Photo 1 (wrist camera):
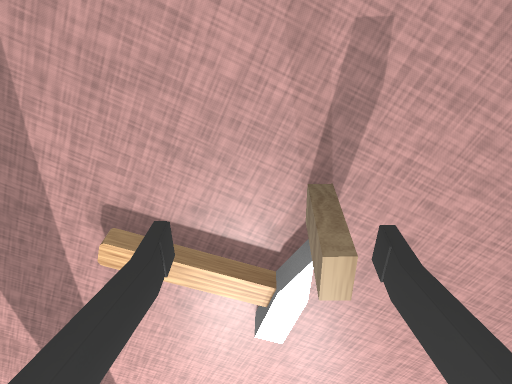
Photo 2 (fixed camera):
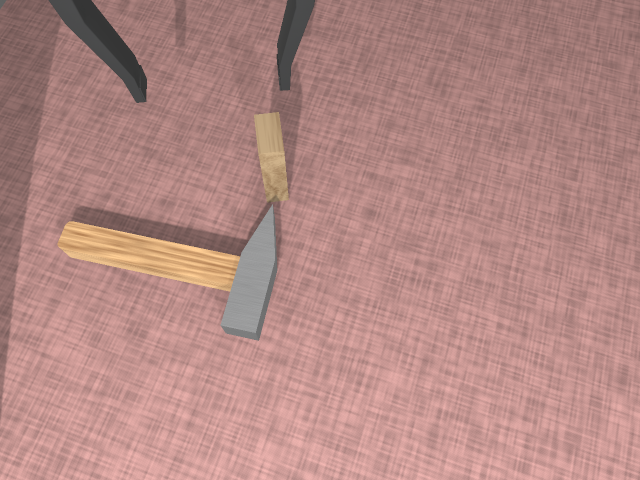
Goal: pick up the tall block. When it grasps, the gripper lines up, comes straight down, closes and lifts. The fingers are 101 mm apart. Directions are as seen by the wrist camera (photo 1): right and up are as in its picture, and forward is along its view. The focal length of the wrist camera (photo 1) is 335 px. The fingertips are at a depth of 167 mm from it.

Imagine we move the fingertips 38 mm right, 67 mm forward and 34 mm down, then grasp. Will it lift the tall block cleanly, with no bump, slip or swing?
Yes

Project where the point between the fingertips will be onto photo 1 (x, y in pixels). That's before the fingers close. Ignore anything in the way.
[322, 275]

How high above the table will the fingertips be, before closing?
55 mm
